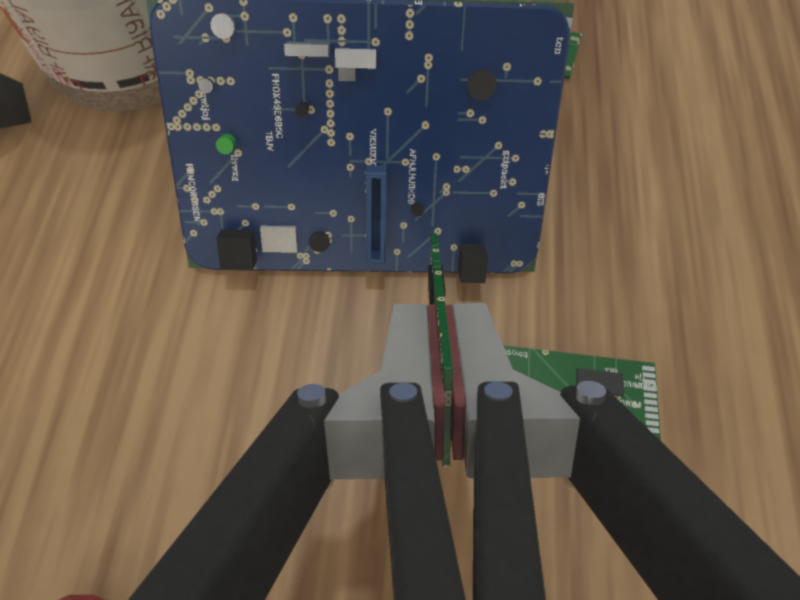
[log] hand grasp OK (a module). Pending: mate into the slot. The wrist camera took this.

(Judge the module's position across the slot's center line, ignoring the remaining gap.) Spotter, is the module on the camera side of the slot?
No

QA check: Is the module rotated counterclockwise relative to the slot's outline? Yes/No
Yes

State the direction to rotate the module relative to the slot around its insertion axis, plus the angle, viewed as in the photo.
clockwise, 3°

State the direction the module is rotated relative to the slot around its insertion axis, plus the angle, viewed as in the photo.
counterclockwise, 3°

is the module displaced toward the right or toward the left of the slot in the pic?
toward the right

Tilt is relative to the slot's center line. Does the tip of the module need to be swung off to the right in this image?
No.
